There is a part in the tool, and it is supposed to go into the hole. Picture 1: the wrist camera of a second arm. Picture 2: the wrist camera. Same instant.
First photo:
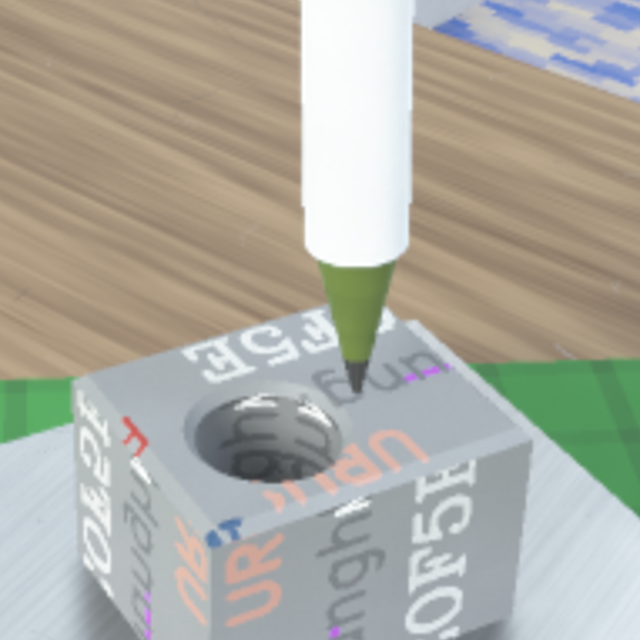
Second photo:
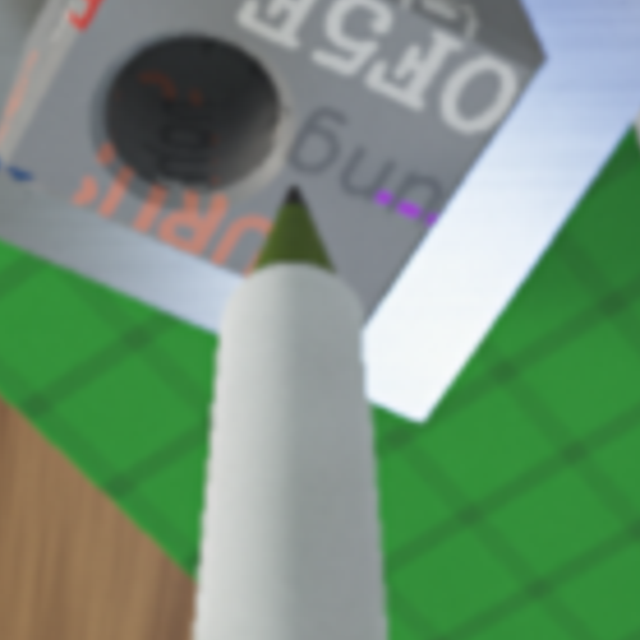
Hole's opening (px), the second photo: (192,122)
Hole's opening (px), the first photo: (268,429)
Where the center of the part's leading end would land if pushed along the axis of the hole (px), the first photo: (355,406)
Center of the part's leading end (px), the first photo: (356,390)
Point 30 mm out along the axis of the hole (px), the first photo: (273,265)
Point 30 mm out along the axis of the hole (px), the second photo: (183,265)
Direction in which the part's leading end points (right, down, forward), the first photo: [0.04, 0.83, 0.55]
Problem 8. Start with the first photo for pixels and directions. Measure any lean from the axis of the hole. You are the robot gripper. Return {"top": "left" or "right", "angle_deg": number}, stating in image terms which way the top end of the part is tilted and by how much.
{"top": "left", "angle_deg": 3}
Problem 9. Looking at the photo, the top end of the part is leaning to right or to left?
left
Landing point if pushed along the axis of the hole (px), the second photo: (293,176)
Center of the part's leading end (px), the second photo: (294,190)
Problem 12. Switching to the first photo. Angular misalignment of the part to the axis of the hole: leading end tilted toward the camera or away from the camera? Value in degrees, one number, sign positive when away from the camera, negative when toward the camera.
1
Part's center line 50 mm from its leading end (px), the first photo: (356,107)
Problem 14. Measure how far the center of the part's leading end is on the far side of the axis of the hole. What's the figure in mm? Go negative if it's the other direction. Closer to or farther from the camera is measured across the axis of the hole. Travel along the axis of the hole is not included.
7
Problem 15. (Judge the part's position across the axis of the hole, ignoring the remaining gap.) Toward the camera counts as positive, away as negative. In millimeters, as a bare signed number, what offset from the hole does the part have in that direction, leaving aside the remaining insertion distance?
-7
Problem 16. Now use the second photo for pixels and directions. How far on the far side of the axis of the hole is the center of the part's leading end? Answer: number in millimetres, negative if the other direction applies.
8
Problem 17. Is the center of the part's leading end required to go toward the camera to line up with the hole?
Yes
